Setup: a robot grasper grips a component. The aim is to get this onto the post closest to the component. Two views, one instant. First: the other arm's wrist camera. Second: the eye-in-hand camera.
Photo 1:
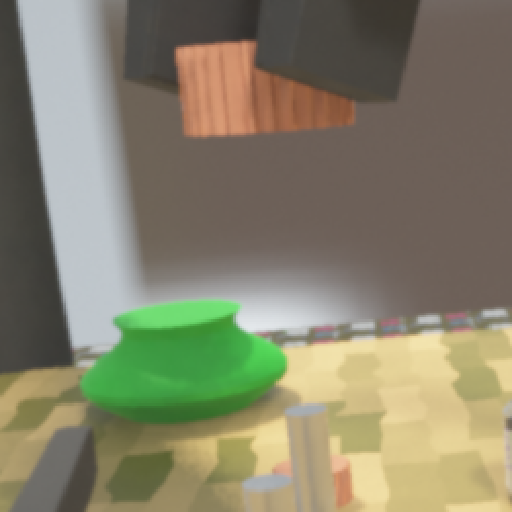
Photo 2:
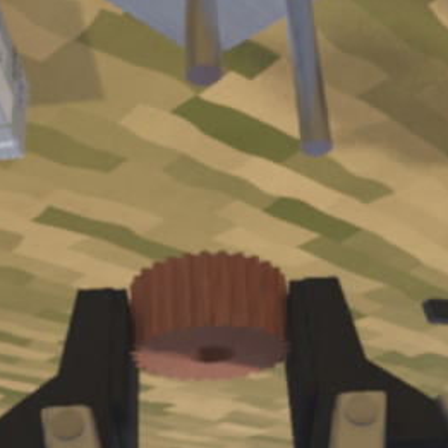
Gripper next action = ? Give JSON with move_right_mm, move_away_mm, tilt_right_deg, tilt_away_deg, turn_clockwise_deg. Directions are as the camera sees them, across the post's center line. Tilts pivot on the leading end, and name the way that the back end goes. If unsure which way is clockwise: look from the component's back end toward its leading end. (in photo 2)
{"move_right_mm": 0.9, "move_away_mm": 0.1, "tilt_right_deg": 0, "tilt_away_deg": 1, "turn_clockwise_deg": 0}
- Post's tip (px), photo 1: [305, 409]
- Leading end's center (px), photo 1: [270, 128]
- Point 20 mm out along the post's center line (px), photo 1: [291, 283]
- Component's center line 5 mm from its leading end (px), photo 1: [267, 93]
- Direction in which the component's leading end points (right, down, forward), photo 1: [0.07, 0.94, 0.34]
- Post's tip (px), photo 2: [203, 75]
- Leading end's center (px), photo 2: [207, 286]
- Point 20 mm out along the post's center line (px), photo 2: [208, 165]
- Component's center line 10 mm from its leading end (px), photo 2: [210, 344]
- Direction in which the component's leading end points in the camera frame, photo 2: [-0.04, -0.95, 0.32]
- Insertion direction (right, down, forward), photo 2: [-0.04, -0.95, 0.30]
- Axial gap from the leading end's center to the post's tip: 42.7 mm
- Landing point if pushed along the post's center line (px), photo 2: [198, 75]
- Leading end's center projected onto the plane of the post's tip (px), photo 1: [301, 408]
